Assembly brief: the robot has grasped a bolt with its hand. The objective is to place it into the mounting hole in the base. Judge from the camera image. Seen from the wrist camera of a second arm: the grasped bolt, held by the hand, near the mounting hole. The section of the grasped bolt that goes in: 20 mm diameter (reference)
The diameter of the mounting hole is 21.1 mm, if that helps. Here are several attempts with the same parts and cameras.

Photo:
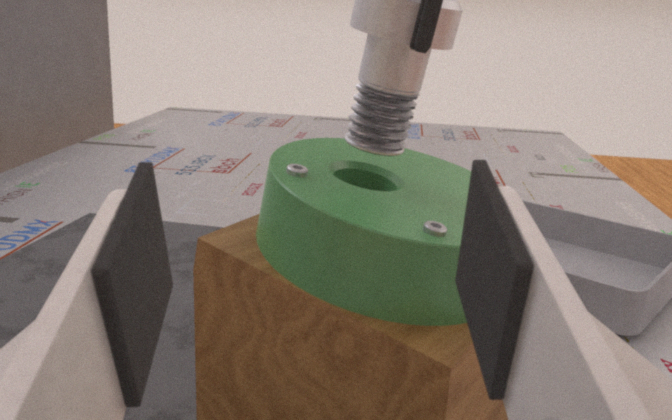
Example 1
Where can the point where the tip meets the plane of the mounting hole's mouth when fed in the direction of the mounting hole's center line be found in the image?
[366, 175]

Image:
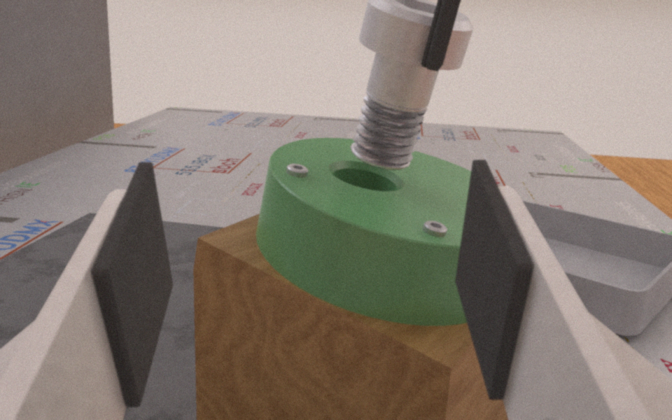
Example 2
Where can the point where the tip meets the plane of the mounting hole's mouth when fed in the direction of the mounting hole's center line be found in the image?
[375, 177]

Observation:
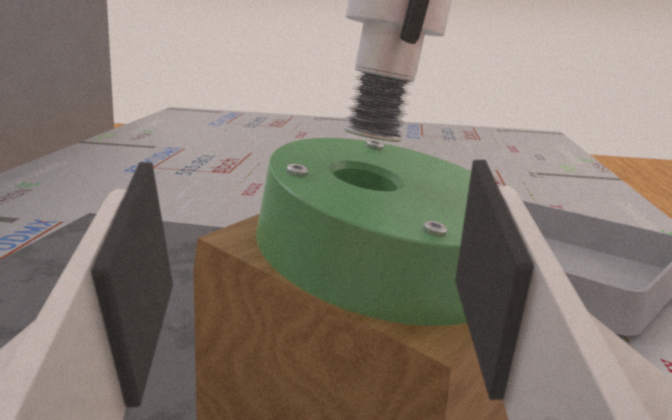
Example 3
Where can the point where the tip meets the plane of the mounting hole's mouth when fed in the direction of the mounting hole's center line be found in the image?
[363, 170]

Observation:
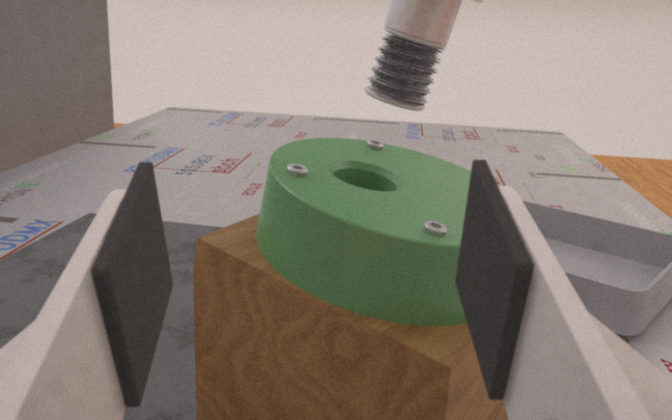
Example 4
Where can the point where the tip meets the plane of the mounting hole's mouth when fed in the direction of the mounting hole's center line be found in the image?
[374, 176]

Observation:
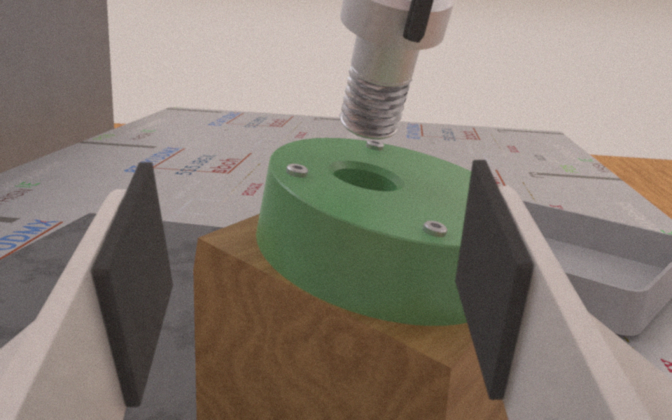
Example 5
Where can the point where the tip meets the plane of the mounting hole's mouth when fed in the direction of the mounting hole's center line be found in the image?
[359, 163]

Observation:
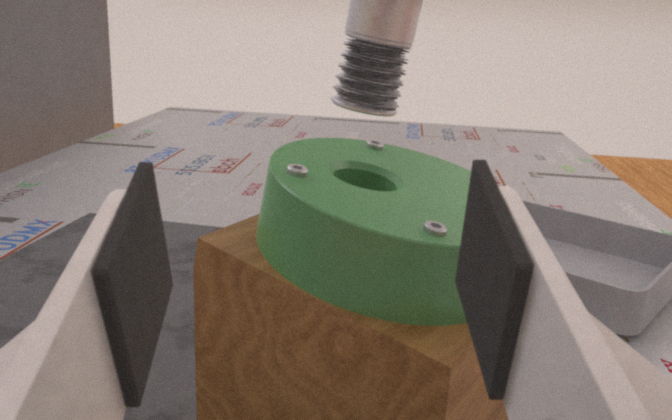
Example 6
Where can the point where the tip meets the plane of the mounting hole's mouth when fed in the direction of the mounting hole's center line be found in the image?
[345, 184]

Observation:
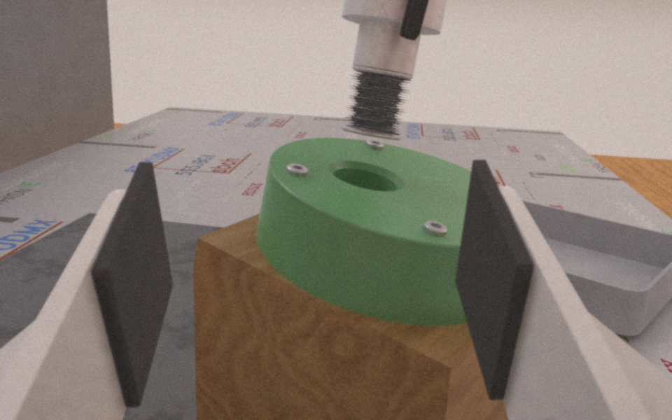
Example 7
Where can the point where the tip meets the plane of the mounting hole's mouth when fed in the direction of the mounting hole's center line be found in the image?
[362, 169]

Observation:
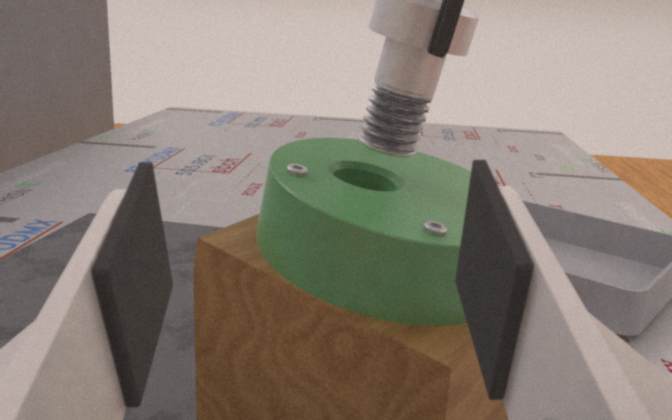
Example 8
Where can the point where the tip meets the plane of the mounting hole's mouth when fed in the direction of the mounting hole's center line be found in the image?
[379, 172]
